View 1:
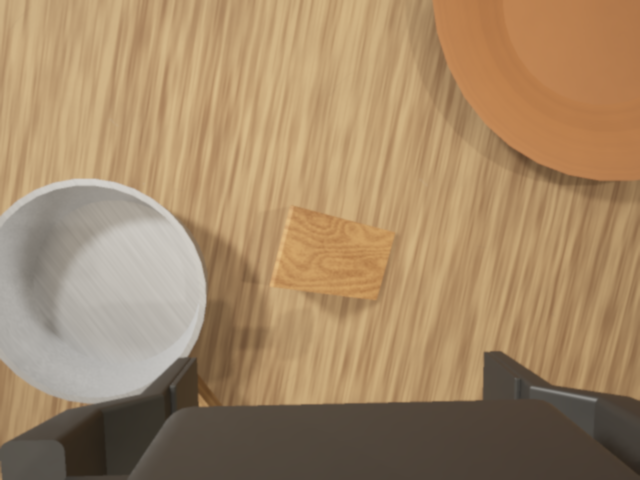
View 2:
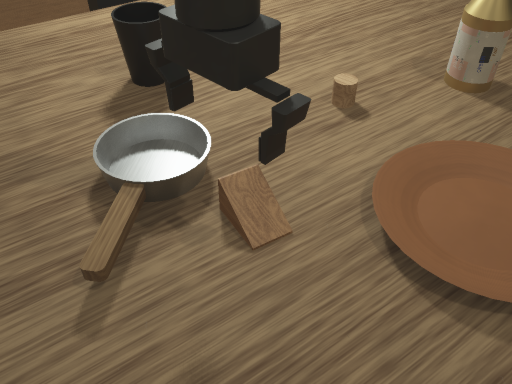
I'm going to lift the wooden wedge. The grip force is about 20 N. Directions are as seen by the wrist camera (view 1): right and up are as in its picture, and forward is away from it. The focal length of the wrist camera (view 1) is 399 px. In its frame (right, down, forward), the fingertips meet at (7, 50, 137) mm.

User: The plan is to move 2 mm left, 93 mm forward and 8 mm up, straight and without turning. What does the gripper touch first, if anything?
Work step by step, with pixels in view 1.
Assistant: Path of the gripper's tip: (341, 386) to (328, 313)
Height above the table: 123 mm to 30 mm
Nothing is in the way.
Answer: Nothing

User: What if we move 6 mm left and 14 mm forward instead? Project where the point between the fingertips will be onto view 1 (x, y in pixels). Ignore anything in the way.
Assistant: (323, 372)

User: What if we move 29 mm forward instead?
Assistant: (337, 360)

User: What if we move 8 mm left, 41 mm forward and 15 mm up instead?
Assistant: (318, 319)

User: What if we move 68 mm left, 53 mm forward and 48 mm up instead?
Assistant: (193, 244)

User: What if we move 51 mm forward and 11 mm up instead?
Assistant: (335, 323)

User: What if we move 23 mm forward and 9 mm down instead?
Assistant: (338, 387)

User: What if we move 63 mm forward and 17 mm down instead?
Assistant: (334, 374)
